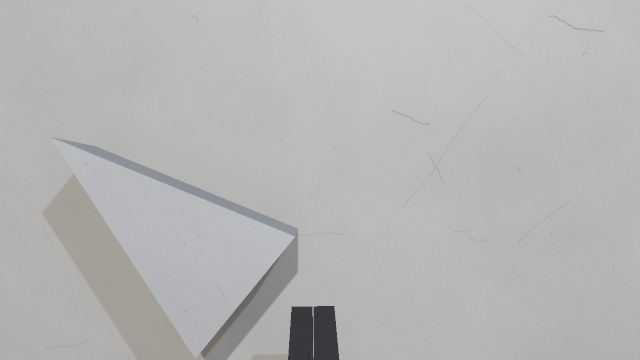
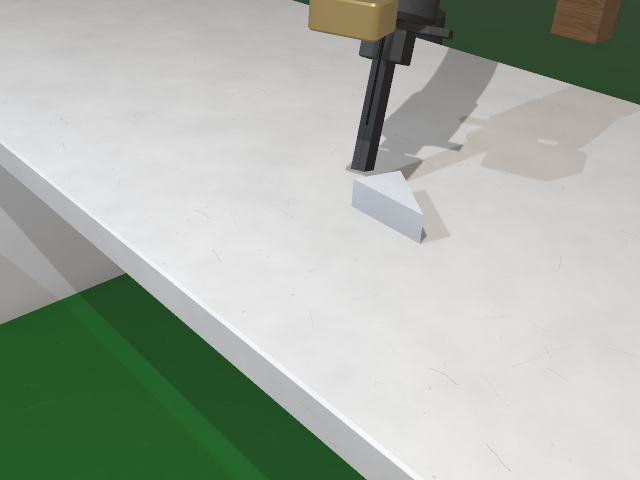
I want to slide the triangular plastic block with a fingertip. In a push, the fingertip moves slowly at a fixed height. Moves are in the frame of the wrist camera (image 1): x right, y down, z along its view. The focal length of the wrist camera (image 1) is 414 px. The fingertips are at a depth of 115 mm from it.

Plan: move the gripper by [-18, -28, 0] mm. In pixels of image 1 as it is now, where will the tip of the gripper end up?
[250, 242]

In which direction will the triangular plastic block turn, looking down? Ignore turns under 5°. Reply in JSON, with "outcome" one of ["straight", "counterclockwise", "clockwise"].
{"outcome": "counterclockwise"}
